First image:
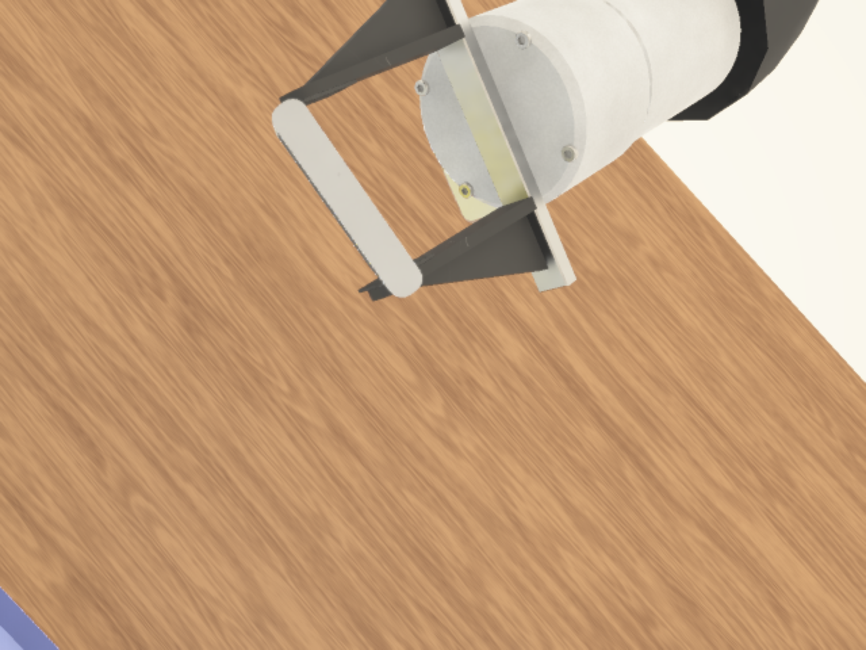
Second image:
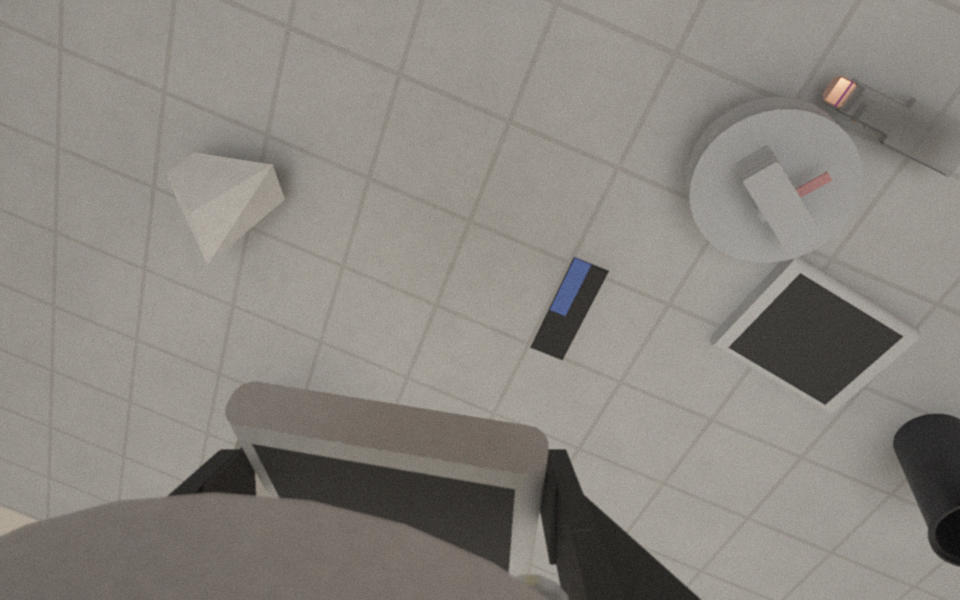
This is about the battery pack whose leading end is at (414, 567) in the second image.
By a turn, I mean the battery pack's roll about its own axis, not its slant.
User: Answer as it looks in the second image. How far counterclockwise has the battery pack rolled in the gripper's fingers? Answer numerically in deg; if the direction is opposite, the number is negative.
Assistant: -11
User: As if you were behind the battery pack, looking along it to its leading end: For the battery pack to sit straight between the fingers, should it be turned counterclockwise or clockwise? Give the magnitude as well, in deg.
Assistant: Counterclockwise, 11°
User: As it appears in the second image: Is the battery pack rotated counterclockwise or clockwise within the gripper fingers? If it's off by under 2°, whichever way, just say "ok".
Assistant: Clockwise
